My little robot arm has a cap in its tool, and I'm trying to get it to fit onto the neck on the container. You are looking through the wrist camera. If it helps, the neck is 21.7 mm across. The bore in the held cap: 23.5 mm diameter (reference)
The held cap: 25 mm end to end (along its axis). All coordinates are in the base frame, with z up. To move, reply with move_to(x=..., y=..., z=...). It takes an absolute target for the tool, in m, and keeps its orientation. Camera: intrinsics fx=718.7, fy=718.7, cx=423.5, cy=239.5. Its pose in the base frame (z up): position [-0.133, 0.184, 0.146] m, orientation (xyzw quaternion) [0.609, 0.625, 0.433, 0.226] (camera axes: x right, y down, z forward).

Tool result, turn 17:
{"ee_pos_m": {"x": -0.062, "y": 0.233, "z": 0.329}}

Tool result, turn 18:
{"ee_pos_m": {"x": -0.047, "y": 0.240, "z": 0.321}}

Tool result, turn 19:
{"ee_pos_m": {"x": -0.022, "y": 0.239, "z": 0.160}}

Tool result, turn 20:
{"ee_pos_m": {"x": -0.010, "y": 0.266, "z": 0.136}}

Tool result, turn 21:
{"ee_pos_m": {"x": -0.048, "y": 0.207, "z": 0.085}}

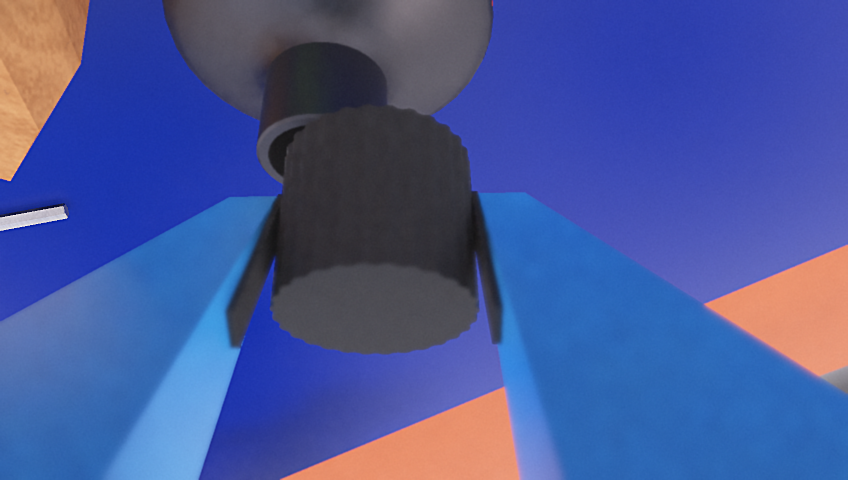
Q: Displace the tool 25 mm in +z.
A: move_to(x=-0.048, y=0.207, z=0.110)
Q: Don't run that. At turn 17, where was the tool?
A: {"x": -0.062, "y": 0.233, "z": 0.329}
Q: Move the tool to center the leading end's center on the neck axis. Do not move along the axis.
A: move_to(x=-0.038, y=0.199, z=0.083)
